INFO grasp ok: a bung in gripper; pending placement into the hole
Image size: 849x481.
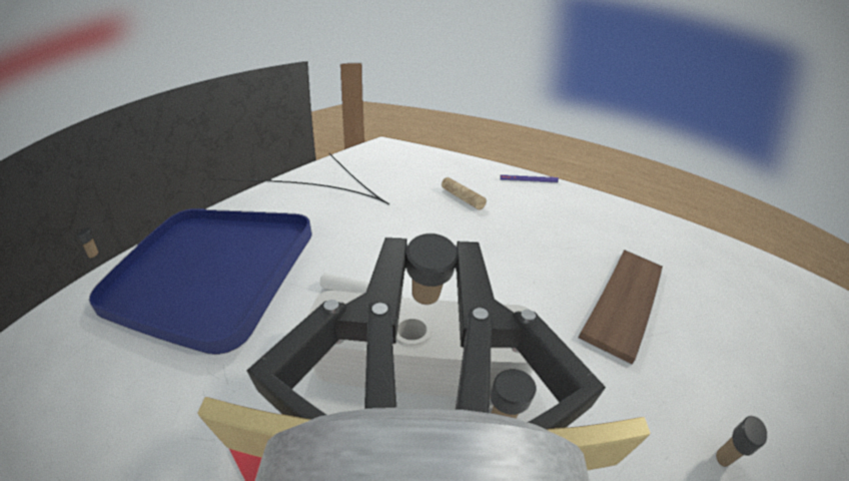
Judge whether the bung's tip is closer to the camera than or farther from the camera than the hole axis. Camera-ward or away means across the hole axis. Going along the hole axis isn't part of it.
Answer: Farther
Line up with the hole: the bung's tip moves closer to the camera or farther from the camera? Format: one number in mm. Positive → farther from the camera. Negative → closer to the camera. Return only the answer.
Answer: -1.9
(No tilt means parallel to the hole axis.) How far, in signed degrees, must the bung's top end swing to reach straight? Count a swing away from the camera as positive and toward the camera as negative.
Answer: +15°
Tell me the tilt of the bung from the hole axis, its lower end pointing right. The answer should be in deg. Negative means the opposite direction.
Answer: -4
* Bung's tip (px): [425, 292]
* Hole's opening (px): [412, 329]
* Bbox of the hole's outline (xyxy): [397, 318, 427, 340]
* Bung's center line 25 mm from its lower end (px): [431, 257]
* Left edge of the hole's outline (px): [397, 328]
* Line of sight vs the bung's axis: 34°
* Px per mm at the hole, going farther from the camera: 1.5
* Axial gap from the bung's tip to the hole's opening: 22.3 mm
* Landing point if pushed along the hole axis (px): [424, 326]
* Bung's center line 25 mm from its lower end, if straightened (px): [427, 246]
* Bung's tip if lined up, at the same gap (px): [411, 295]
